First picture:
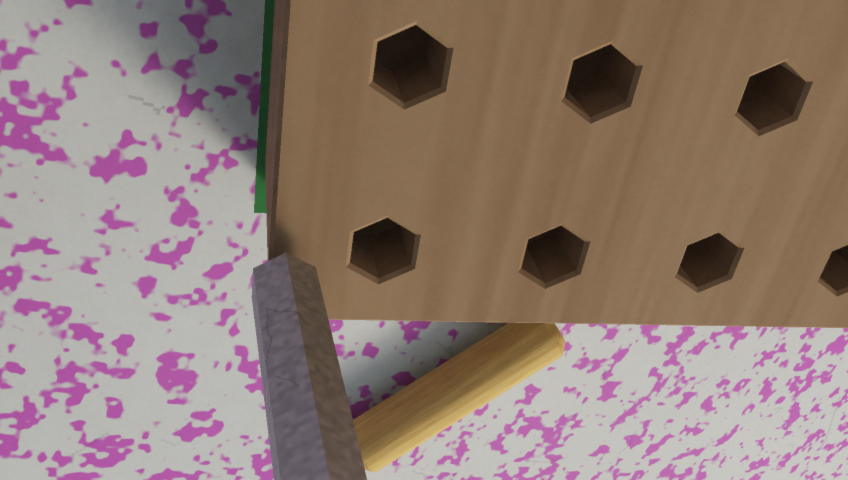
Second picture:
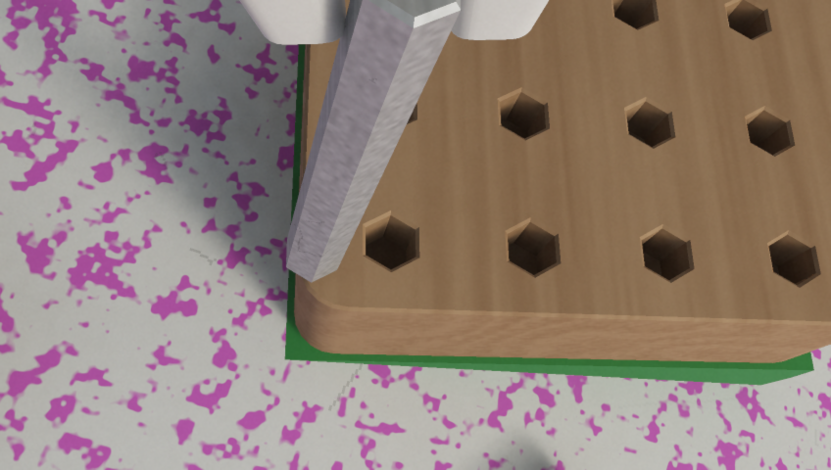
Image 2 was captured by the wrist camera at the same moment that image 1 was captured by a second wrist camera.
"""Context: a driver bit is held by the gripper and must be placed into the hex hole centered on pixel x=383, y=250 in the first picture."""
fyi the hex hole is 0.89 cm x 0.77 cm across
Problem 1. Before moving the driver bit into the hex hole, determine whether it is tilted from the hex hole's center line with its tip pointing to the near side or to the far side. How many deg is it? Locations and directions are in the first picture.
Near side, 1°
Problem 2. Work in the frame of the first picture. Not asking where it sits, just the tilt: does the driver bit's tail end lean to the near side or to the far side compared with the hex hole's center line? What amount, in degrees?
Far side, 1°
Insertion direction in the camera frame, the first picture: [-0.17, -0.53, 0.83]
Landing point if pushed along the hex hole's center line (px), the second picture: (311, 259)
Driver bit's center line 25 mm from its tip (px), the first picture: (310, 429)
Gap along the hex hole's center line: 1.8 mm
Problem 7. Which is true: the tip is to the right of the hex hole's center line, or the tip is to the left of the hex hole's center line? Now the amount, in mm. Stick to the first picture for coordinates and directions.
Left, 12.4 mm
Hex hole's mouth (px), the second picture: (391, 240)
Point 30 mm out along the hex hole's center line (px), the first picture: (425, 425)
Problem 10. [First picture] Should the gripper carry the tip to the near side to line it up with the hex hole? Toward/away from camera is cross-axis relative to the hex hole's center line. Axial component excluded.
Yes
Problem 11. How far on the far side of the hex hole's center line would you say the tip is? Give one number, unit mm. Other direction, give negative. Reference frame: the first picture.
0.9
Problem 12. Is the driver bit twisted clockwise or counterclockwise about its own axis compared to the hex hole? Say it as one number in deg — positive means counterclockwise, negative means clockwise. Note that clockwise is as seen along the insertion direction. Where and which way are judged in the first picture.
0
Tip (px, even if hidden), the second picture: (311, 255)
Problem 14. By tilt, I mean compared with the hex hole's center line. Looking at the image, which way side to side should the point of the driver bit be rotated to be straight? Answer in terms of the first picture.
Right
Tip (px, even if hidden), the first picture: (283, 280)
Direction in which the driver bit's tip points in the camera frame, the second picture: [-0.23, 0.35, 0.91]
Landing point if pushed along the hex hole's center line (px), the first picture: (282, 271)
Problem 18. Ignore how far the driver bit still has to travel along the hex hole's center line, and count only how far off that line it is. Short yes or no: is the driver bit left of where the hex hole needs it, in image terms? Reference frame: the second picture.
Yes
